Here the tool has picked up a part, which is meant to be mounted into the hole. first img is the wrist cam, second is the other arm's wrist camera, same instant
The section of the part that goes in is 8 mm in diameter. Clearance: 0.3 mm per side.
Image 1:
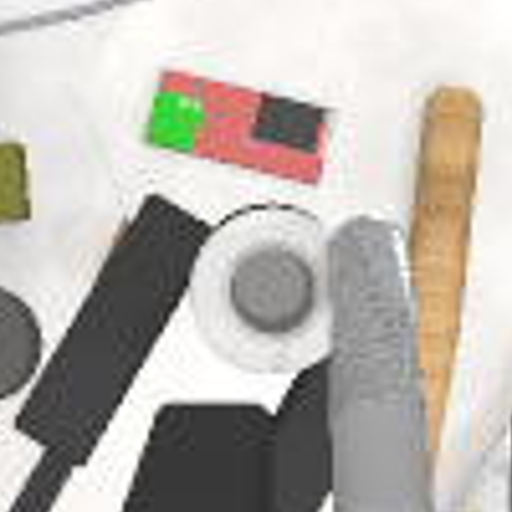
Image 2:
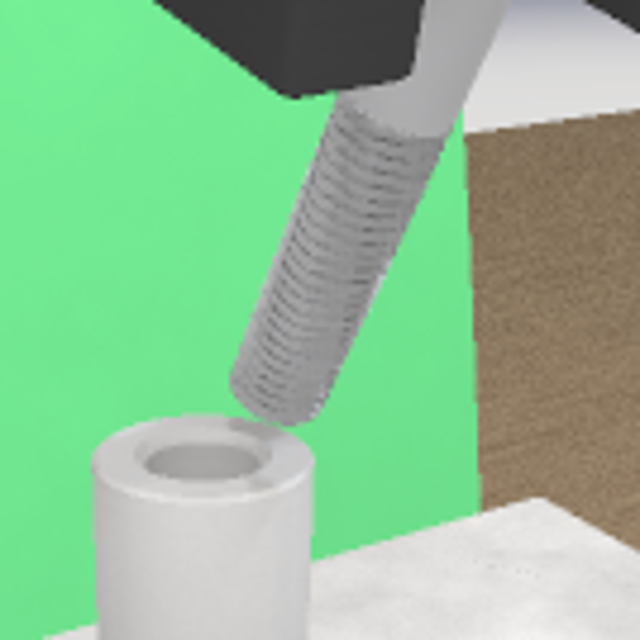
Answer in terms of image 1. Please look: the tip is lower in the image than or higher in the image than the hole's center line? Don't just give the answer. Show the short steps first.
Tip at [368, 248], hole at [273, 291]
Gap along the axis ≈ 2.0 mm
Pushed straight in, it lands at [366, 248]
Its miss has a component of 43.6 px toward the top of the picture
Scale that way ≈ 10.21 px/mm
Offset = 43.6 / 10.21 = 4.3 mm
=> higher

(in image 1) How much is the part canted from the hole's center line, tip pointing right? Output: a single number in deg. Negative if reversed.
2

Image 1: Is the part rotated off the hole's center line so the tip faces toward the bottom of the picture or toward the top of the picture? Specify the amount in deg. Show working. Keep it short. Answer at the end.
Tip at [368, 248]
30 mm back along its center line: [379, 436]
If it were straight, that would be at [394, 248]
The difference has a component of 191.7 px toward the bottom of the picture
At about 12.48 px/mm, that's 191.7 / 12.48 = 15.4 mm
Its rear end leans asin(15.4 / 30) = 31° that way, so its tip points toward the top of the picture
=> up, 31°
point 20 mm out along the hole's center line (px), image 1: [275, 298]
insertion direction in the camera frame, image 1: [-0.09, -0.01, 1.00]
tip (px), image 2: [276, 389]
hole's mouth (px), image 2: [202, 453]
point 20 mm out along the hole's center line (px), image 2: [203, 188]
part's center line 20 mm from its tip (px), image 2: [355, 204]
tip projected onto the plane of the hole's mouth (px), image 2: [276, 412]

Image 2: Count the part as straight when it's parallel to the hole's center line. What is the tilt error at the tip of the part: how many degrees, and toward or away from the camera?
28° away from the camera

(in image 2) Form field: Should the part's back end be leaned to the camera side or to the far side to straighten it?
The back end should be leaned 28° to the far side.
